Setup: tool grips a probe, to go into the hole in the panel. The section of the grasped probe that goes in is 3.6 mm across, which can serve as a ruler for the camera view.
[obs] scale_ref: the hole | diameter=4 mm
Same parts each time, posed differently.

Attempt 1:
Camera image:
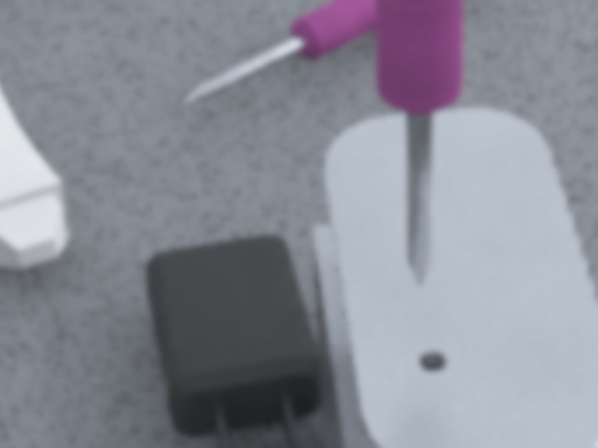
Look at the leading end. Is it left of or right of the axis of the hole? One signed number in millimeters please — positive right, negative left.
-1.8
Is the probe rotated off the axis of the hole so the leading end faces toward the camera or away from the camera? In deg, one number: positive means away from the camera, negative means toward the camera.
3
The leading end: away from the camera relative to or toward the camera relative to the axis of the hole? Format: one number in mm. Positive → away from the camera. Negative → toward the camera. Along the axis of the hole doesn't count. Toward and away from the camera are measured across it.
3.3

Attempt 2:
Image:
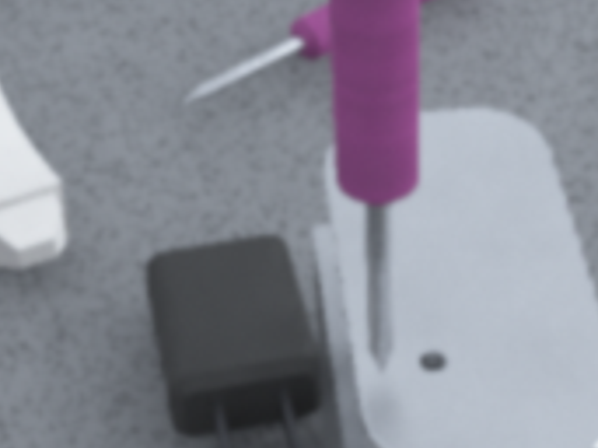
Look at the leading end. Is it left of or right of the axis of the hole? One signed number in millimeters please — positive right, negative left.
-7.4
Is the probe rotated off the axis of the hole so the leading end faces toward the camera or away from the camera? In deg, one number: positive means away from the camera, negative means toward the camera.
1
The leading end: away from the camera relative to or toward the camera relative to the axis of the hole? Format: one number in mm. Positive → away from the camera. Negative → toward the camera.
-3.1

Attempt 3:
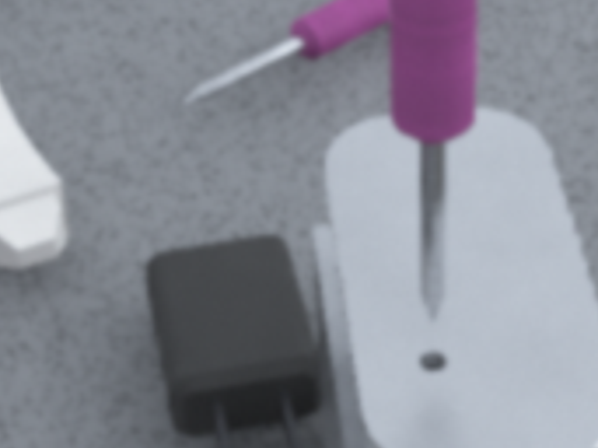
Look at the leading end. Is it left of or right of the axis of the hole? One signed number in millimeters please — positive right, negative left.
0.0
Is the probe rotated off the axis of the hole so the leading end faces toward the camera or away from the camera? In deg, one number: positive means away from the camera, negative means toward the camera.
0
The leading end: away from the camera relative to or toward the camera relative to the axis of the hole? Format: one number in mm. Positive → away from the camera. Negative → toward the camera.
0.0

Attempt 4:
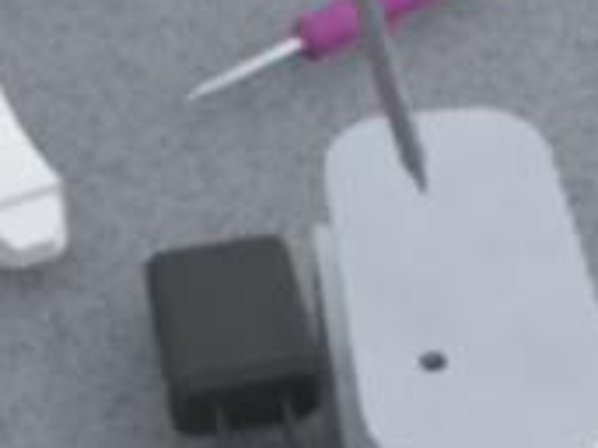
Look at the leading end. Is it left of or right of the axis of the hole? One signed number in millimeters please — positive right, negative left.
-1.0
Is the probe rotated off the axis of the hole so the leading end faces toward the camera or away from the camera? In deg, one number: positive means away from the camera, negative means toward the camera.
-9
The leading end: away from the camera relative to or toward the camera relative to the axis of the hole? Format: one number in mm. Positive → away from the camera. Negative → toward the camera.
2.7

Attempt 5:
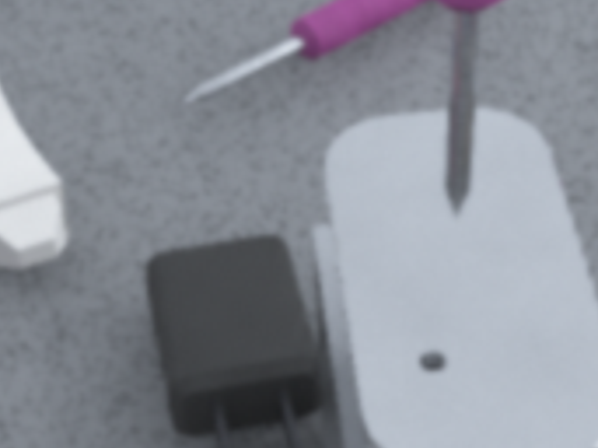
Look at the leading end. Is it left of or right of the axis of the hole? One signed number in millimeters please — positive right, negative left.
3.2
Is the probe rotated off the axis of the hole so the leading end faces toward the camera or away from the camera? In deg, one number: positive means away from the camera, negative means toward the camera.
-2
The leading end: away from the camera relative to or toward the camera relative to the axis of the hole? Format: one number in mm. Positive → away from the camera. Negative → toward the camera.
-2.7
